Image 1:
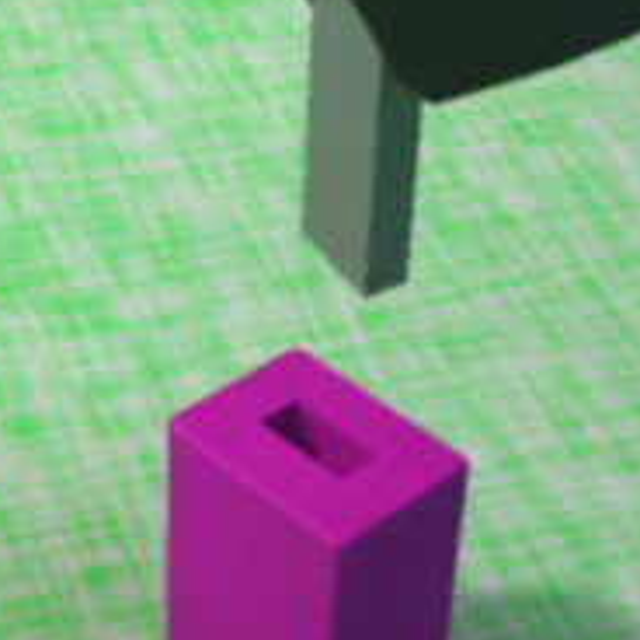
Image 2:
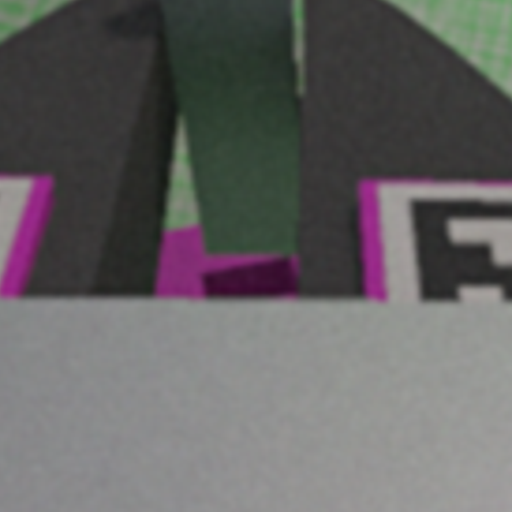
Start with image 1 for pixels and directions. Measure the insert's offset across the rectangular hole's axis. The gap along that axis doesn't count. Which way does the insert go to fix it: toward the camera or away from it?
Toward the camera, 2.3 mm.

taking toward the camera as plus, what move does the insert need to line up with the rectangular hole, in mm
+2.3 mm

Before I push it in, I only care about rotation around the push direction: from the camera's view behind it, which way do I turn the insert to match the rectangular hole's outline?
Counterclockwise

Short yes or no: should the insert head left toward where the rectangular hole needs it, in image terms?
Yes

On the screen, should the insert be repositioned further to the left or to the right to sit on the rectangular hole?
It should be repositioned further to the left.

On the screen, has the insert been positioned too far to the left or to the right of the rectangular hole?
It has been positioned too far to the right.

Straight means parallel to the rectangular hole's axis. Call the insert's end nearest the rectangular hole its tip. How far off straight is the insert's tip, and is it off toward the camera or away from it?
4°, away from the camera

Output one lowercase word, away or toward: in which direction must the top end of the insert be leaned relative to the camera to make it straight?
away
